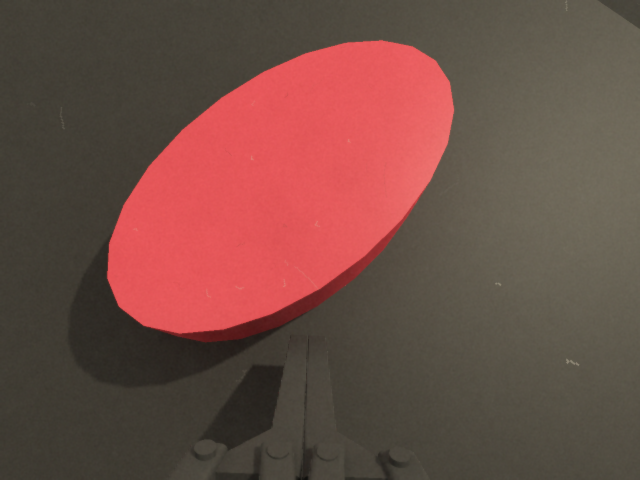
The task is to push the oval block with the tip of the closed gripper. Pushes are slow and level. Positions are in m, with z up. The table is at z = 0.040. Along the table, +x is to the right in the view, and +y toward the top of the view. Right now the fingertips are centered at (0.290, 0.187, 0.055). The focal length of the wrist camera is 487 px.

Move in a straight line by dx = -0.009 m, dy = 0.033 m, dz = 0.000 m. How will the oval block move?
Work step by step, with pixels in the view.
The push goes from (306, 366) to (280, 267).
In the view, it goes mostly up.
The center of mass is at (291, 194). Projected to the push's height, it's at (292, 198).
The push's line passes left of the center of mass.
Pushing up, left of the center of mass, turns it clockwise.
Answer: It slides, and turns clockwise by about 10° (seen from above).

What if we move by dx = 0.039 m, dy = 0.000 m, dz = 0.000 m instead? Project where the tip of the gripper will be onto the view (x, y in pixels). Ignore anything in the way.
(425, 366)

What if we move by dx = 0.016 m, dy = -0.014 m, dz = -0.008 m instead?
(354, 410)

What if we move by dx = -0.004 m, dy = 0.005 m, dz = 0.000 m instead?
(295, 351)
